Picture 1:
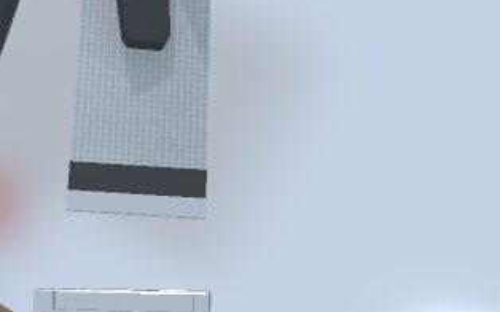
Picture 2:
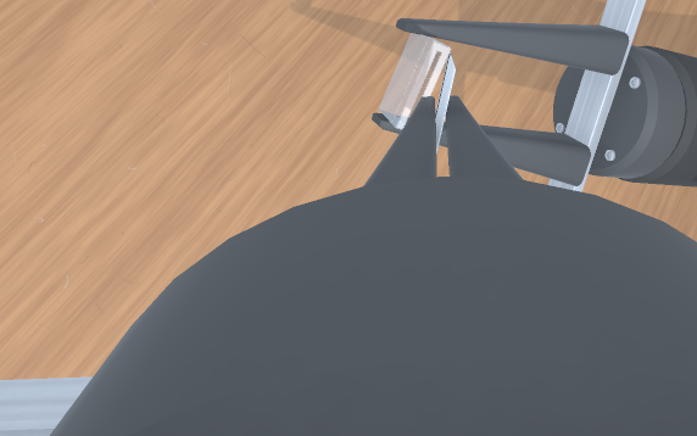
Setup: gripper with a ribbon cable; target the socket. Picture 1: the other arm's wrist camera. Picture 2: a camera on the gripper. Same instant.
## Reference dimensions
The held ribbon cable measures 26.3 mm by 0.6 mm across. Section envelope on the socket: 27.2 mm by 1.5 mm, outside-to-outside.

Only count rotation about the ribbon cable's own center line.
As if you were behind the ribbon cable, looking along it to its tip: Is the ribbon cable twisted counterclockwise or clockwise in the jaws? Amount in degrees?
Clockwise, 15 deg
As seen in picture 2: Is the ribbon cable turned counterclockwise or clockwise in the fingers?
Clockwise
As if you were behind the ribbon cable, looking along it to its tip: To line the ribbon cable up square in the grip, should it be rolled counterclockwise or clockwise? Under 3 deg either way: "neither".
Counterclockwise
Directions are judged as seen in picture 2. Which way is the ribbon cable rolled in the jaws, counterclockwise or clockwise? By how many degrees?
Clockwise, 15 deg
